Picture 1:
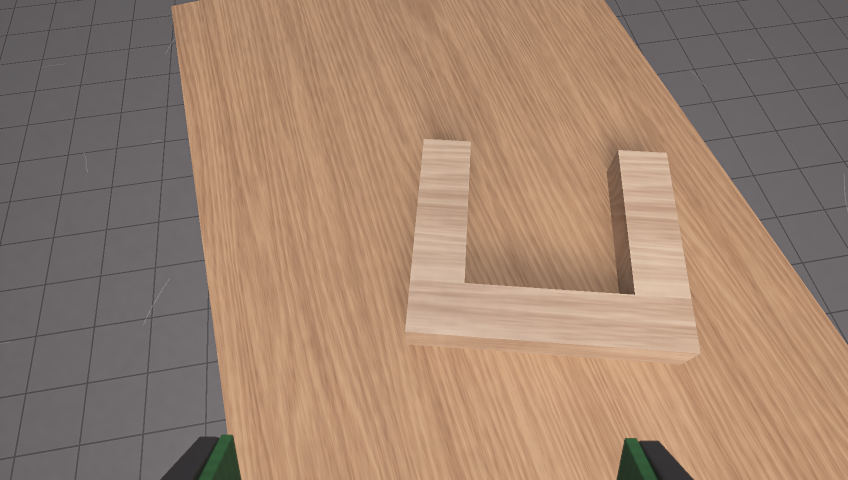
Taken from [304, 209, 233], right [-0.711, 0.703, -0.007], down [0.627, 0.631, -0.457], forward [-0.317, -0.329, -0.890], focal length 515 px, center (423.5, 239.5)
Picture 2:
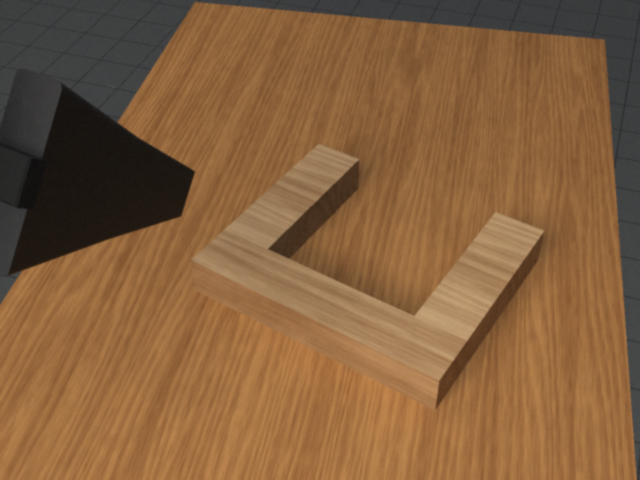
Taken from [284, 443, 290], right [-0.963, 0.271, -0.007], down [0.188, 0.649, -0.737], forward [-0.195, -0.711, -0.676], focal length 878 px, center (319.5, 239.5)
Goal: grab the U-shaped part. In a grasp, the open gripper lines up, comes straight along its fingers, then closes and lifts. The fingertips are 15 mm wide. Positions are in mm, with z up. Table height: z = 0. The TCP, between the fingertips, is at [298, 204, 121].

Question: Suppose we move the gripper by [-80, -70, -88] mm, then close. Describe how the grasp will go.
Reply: The fingers miss it, and close on air.
